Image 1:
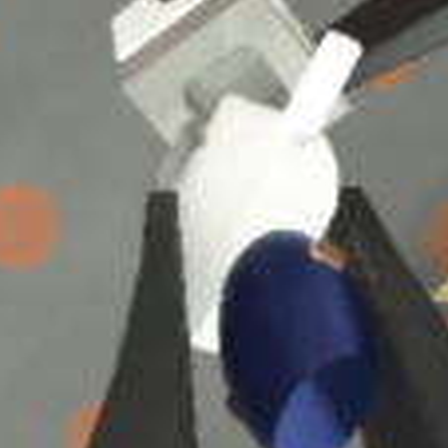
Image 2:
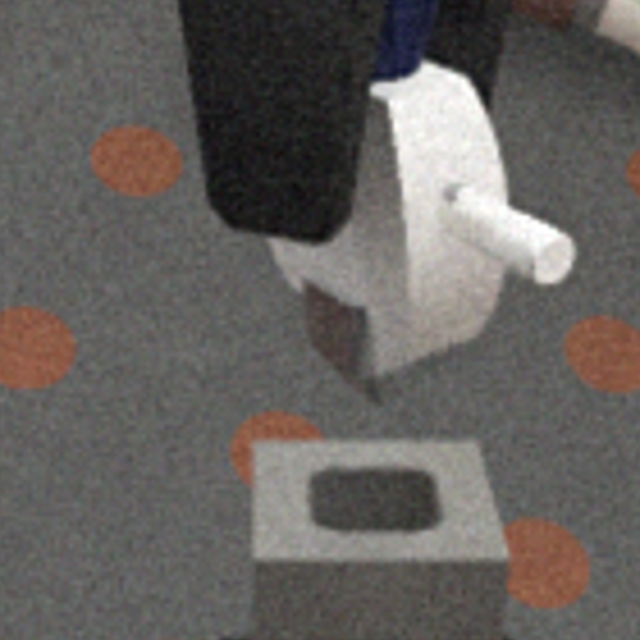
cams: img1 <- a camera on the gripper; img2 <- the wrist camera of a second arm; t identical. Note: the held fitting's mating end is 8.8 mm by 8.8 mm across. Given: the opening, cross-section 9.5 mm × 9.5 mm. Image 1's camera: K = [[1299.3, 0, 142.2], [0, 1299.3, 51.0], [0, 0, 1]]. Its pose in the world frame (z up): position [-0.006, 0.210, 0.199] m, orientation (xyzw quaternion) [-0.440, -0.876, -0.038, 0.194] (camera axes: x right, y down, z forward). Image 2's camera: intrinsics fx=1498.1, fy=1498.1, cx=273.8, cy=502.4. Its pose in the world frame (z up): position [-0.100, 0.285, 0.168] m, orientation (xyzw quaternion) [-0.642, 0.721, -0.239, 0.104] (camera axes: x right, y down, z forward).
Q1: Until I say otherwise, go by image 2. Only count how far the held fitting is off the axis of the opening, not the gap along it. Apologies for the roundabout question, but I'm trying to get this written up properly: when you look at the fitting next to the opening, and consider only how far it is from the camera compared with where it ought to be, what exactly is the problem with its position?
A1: It's too far from the camera
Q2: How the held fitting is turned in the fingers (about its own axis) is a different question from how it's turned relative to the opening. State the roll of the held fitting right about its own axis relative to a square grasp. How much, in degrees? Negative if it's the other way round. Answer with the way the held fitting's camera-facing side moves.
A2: -26
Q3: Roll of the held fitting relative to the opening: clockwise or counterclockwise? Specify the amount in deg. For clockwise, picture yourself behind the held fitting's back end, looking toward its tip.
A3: 28 degrees counterclockwise
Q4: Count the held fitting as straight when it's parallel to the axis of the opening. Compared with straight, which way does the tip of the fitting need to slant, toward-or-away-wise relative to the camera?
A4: Toward the camera
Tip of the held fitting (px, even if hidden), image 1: (199, 145)
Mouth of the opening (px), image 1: (237, 98)
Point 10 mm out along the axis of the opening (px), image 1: (250, 137)
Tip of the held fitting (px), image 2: (385, 386)
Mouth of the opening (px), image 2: (373, 496)
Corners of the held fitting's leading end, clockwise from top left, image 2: (345, 384), (393, 366), (425, 387), (376, 406)
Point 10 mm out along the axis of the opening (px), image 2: (379, 374)
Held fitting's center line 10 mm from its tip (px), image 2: (375, 264)
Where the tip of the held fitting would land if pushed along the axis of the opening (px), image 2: (381, 463)
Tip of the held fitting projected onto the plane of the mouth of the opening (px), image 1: (193, 120)
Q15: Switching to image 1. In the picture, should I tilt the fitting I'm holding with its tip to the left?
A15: No
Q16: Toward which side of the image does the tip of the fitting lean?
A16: Left
